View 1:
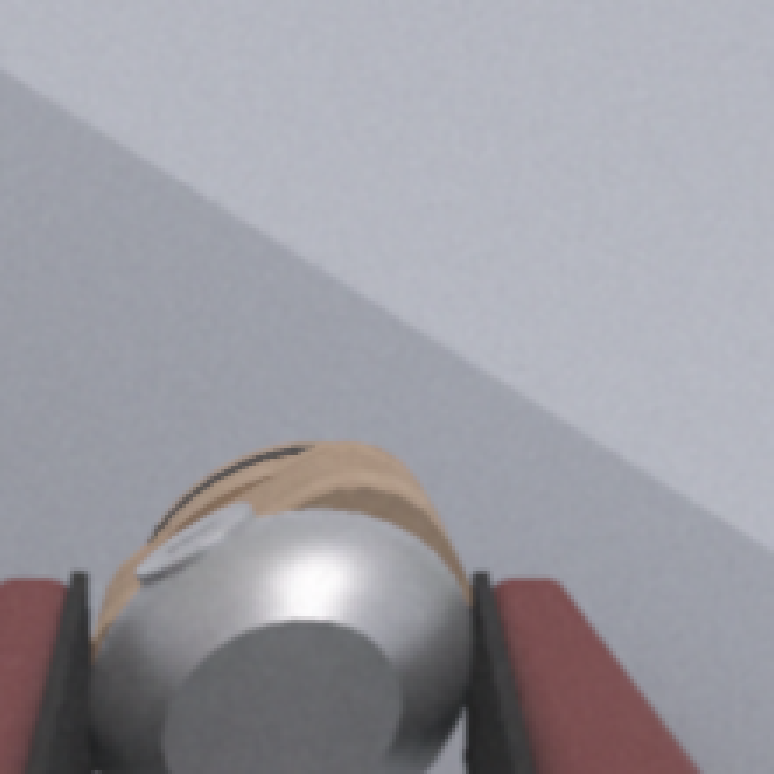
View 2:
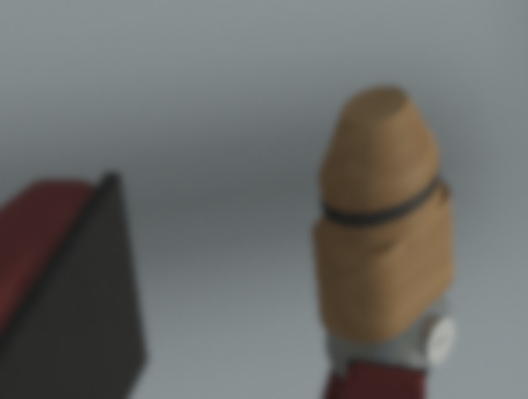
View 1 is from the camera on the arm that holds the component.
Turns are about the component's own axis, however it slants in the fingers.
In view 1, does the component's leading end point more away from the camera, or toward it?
Away

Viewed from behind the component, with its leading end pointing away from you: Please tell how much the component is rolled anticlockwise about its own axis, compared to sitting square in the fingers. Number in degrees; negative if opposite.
31
